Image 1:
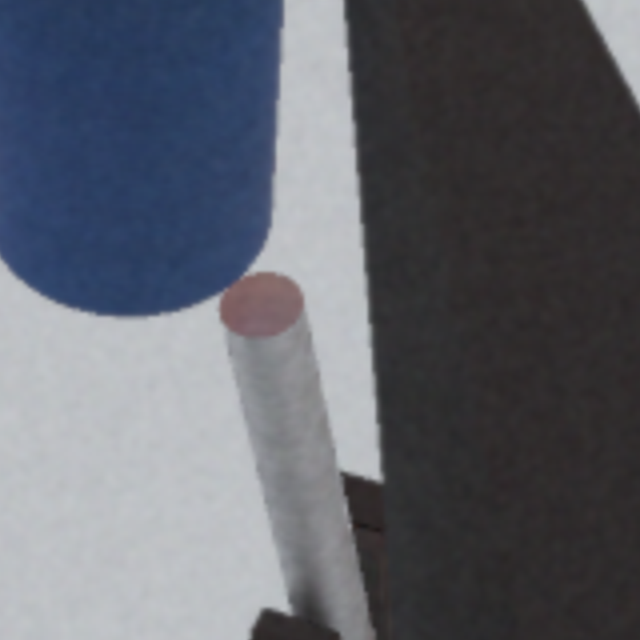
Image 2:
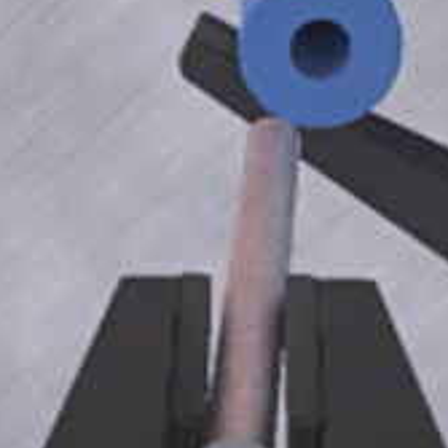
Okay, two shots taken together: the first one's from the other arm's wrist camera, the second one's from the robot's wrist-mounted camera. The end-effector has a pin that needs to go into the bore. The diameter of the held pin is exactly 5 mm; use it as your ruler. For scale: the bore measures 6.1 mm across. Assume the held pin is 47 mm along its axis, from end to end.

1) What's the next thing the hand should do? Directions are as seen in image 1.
Tilt the pin's rear end 11° to the left, pivoting on its tip. Shift the pin 7.7 mm to the left and 1.5 mm toward the viewer. Then push it straight in.
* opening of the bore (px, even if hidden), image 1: (128,209)
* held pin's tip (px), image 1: (261,304)
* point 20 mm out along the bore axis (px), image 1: (128,434)
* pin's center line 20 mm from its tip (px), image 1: (308,516)
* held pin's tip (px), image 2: (273,141)
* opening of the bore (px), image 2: (320,49)
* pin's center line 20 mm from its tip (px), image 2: (260,255)
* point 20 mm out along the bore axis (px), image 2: (330,108)
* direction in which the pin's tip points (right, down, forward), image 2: [0.08, -0.57, 0.82]
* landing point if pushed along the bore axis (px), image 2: (272,112)
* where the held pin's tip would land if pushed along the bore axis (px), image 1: (267,194)
